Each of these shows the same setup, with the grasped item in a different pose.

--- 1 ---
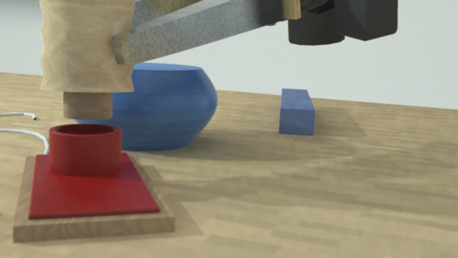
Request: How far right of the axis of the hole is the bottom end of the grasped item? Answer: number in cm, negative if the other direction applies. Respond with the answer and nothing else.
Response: 0.1
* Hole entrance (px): [85, 129]
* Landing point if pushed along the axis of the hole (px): [88, 126]
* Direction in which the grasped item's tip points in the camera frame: [-0.03, 0.99, 0.11]

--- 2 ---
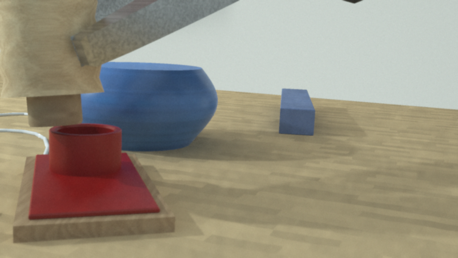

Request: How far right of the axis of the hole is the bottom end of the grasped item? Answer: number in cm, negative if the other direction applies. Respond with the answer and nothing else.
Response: -1.3
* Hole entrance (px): [85, 129]
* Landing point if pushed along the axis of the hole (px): [56, 133]
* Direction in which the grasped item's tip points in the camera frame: [0.05, 0.99, 0.09]

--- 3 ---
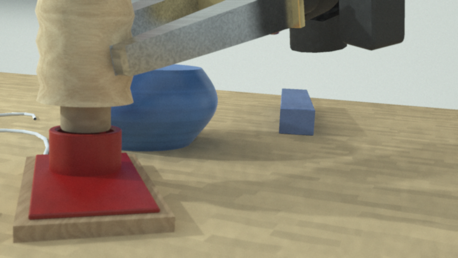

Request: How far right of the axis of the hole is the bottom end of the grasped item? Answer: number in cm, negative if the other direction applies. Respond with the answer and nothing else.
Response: 0.0
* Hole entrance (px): [85, 129]
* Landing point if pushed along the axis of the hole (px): [85, 129]
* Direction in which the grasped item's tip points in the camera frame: [-0.04, 0.98, 0.17]

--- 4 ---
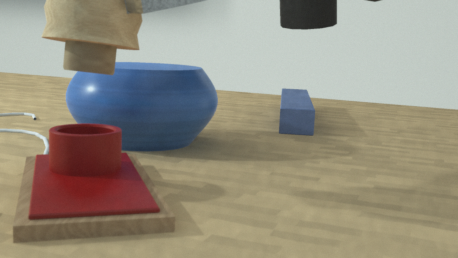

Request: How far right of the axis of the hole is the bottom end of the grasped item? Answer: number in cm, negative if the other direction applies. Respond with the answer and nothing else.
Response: 0.1
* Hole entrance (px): [85, 129]
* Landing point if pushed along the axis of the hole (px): [88, 129]
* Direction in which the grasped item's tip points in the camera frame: [-0.12, 0.99, 0.07]

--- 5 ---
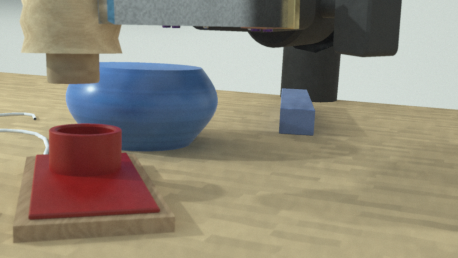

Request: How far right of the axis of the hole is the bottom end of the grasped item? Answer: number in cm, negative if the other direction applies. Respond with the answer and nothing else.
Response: -0.5
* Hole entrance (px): [85, 129]
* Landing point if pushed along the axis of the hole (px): [73, 131]
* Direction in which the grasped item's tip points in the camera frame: [-0.01, 0.99, 0.15]

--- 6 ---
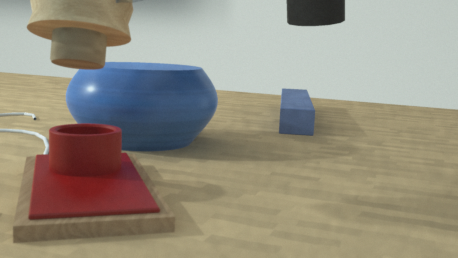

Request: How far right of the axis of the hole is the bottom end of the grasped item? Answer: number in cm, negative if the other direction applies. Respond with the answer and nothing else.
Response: -0.4
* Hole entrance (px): [85, 129]
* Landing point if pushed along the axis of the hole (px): [77, 135]
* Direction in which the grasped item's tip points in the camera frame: [-0.06, 0.99, -0.09]

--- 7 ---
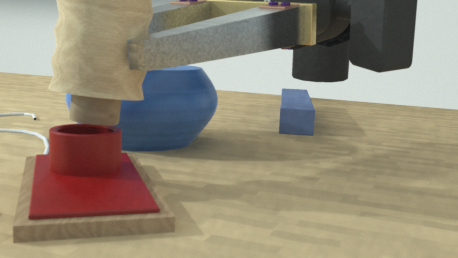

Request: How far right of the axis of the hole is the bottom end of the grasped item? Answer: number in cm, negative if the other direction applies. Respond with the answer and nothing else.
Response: 0.4
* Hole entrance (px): [85, 129]
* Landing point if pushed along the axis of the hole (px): [94, 128]
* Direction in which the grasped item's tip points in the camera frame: [-0.13, 0.99, 0.11]

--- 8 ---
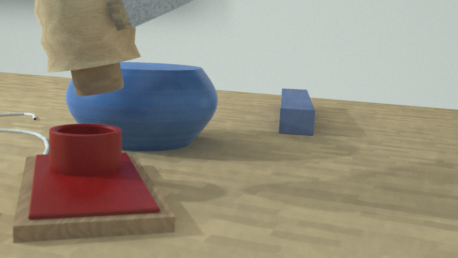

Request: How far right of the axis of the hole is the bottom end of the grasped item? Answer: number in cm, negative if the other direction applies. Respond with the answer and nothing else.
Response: 0.7
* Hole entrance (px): [85, 129]
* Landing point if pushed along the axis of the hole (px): [100, 127]
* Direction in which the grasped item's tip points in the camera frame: [0.15, 0.97, 0.21]
